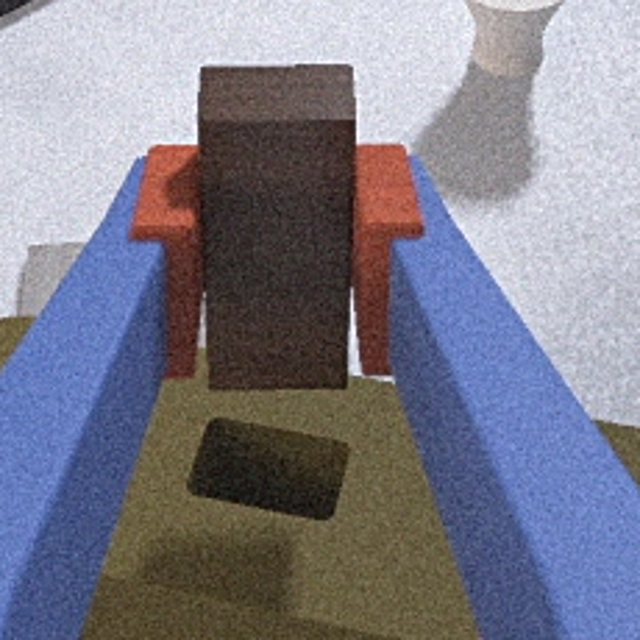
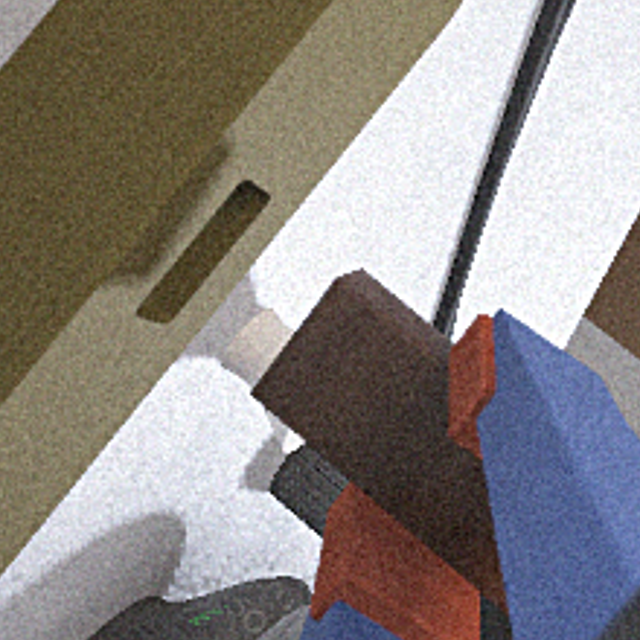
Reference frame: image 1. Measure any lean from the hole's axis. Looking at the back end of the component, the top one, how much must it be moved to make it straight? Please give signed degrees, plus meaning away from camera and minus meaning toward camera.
-3°
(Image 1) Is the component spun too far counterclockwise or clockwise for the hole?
Counterclockwise
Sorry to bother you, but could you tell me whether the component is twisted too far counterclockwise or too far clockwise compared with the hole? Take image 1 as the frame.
Counterclockwise
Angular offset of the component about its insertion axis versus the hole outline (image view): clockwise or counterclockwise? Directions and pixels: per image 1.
counterclockwise
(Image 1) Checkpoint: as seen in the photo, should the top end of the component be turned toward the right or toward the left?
left
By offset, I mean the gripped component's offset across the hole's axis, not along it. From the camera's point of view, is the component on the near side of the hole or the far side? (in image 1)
The far side.
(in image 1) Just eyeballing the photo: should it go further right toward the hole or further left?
It should go further left.
